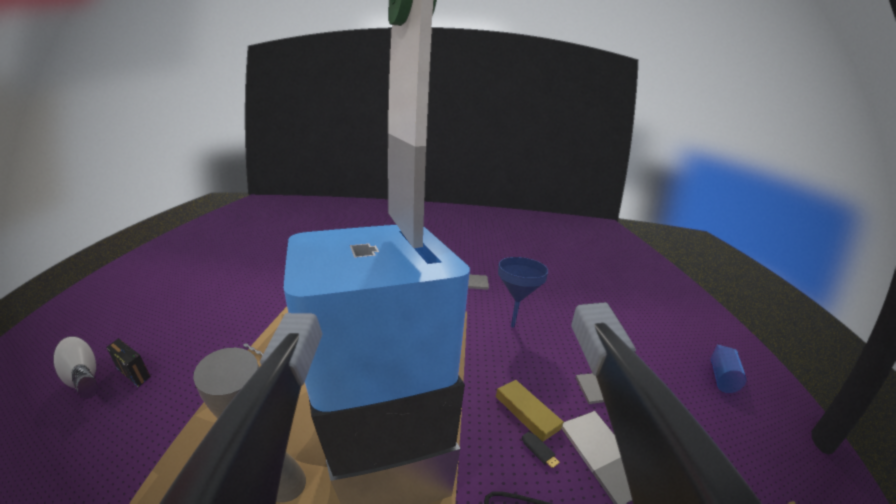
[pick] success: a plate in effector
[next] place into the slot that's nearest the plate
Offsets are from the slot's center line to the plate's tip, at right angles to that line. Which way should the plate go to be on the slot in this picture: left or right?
right
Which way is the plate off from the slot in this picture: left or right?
left
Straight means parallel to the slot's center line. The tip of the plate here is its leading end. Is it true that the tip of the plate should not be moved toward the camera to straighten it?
No
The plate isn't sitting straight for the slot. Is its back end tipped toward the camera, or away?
Toward
